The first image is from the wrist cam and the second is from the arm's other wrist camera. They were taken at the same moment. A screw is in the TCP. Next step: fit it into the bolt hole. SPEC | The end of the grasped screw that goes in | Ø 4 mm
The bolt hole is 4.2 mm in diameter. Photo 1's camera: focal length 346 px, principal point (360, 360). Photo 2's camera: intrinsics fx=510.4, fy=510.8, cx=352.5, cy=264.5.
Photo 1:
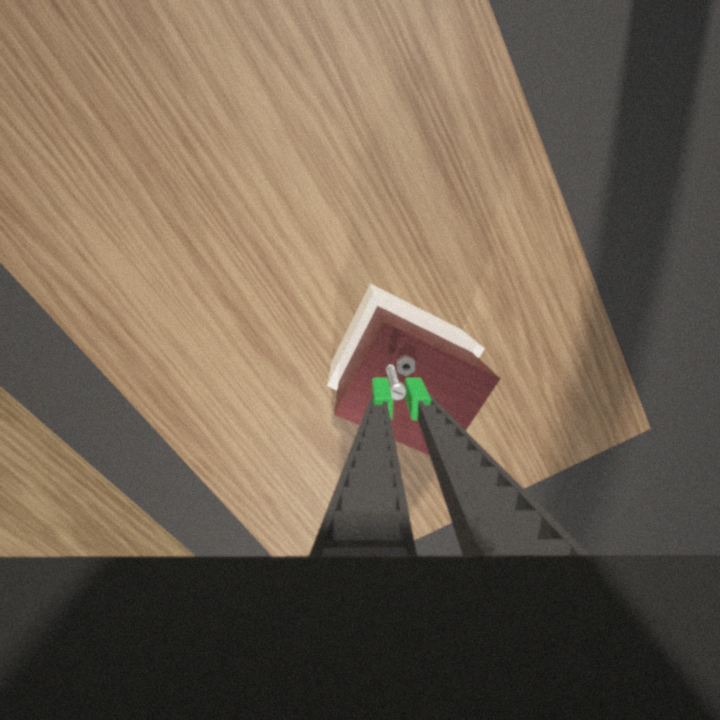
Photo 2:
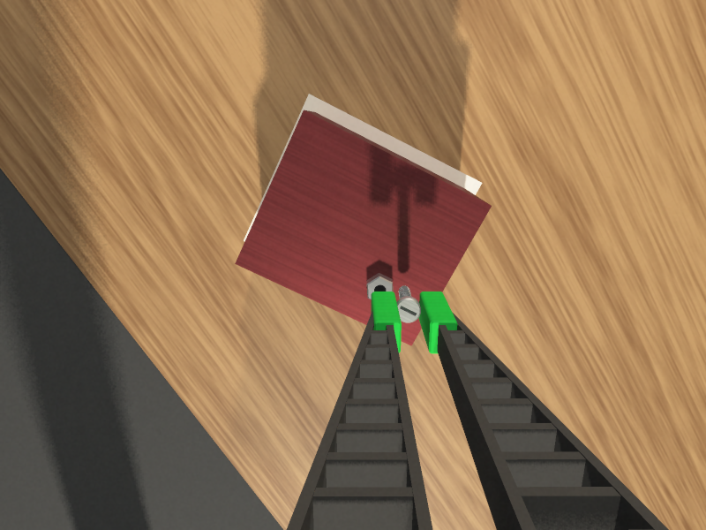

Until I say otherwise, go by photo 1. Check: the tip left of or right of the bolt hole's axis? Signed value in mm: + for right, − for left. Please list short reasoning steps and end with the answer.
Tip at (390, 368), bolt hole at (406, 367)
Gap along the axis ≈ 0.9 mm
Pushed straight in, it lands at (390, 367)
Its miss has a component of 15.6 px left
Scale that way ≈ 2.0 px/mm
Offset = 15.6 / 2.0 = 7.8 mm
Answer: -7.8
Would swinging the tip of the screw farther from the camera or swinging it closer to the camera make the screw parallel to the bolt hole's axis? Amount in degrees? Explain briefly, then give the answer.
If it were straight, the screw would be seen about 21° from end-on
It's seen about 27° from end-on
Its rear end leans 27 - 21 = 6° farther from the camera, so its tip points closer to the camera
Answer: farther, 6 deg
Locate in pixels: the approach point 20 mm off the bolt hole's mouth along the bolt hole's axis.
(412, 382)
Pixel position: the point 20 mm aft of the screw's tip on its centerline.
(396, 387)
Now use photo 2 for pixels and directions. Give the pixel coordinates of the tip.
(404, 291)
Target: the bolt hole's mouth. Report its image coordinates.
(380, 290)
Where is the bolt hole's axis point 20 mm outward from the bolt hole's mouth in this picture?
(382, 311)
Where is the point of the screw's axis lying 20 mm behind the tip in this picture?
(407, 306)
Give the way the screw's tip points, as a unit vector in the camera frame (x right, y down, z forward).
[0.05, -0.19, 0.98]
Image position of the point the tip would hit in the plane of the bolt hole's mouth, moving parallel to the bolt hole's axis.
(404, 290)
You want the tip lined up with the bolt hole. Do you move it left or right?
left
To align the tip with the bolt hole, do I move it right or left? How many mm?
left, 8.1 mm
